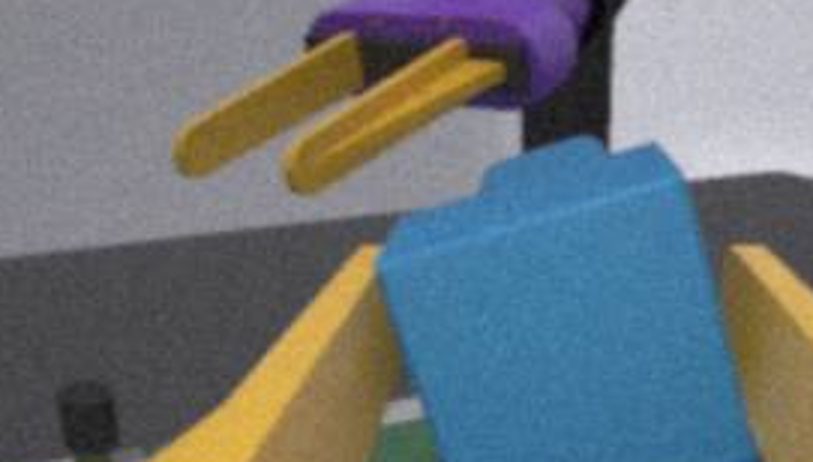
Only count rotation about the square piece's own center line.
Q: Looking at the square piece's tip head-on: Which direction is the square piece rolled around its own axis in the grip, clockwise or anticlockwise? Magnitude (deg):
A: 17° clockwise
